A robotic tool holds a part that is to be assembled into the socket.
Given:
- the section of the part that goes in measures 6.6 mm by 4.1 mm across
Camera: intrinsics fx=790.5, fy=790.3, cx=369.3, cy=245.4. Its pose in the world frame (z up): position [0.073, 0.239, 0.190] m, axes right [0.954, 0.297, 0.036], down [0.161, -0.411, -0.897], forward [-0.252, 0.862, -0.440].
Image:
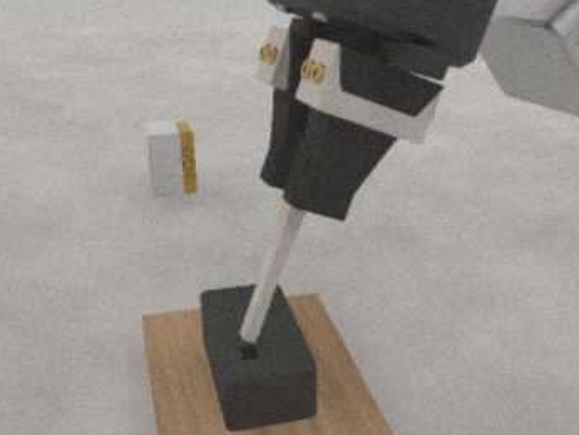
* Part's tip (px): x=247, y=337
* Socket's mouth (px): x=249, y=352
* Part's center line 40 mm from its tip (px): x=289, y=219
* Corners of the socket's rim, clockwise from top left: x=239, y=346, x=254, y=344, x=259, y=357, x=243, y=359
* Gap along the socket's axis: 2.4 mm
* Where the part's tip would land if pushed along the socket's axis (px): x=247, y=344

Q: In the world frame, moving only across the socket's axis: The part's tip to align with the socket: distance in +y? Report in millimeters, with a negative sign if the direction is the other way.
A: -3.9

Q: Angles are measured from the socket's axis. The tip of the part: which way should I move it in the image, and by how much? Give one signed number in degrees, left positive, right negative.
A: -20°

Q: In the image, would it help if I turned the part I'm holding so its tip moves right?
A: Yes

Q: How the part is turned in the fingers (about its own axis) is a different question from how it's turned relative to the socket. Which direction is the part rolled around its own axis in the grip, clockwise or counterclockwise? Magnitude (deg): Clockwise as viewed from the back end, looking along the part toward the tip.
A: Can't tell exactly from this view: probably between 33° clockwise and 0°. A closer look or another angle would help.

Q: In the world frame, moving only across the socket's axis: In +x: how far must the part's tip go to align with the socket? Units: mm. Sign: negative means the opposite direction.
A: 2.3

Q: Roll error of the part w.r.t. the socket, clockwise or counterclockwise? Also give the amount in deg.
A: Unclear from this view: somewhere between 15° clockwise and 18° counterclockwise. I'd look again from closer, or from another side.

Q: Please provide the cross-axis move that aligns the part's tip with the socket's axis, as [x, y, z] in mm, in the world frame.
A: [2.3, -3.9, 0.0]

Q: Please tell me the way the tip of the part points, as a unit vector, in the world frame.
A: [-0.23, -0.32, -0.92]

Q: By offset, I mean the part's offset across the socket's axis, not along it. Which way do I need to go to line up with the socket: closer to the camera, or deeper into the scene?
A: Closer to the camera.

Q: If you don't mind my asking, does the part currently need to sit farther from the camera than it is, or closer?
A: closer

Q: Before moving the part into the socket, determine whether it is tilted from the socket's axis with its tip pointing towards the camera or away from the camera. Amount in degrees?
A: Towards, 11°

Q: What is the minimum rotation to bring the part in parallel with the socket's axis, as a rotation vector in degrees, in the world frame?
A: [19, -13, 0]
